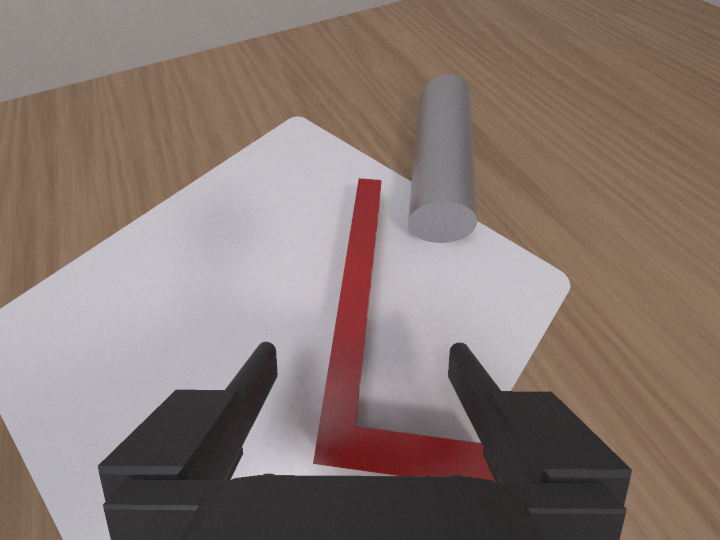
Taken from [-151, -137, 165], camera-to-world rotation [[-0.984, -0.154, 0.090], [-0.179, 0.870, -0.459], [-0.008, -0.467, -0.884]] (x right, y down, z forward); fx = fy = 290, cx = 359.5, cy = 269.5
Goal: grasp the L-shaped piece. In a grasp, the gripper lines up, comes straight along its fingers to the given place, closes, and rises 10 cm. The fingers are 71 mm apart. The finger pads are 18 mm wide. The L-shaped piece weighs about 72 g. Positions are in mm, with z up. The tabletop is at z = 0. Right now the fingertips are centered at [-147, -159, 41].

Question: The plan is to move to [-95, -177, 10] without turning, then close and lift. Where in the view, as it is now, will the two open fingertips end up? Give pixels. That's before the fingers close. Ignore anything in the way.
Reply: [213, 322] and [340, 322]

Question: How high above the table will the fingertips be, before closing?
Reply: 10 mm

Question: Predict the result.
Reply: A finger hits the L-shaped piece on the way in.

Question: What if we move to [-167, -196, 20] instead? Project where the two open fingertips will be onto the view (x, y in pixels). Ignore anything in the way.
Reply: [346, 304] and [479, 305]
